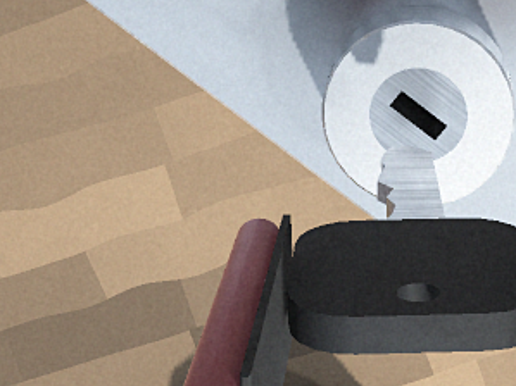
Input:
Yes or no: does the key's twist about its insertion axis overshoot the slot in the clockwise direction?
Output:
No

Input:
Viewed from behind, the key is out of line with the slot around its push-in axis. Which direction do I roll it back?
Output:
Clockwise

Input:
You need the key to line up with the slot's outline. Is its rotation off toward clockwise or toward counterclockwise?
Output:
It's off toward counterclockwise.

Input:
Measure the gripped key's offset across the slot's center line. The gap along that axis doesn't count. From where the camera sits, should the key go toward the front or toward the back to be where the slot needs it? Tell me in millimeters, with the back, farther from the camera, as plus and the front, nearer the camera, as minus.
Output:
-3 mm

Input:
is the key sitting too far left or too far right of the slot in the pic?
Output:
too far left

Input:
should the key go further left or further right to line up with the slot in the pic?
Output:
further right

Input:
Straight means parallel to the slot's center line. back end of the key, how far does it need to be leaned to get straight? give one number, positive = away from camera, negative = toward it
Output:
+3°

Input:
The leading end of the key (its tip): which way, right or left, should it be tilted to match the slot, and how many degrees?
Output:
Right, 4°

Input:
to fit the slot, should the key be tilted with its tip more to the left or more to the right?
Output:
right

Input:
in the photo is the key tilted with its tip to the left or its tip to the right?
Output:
left
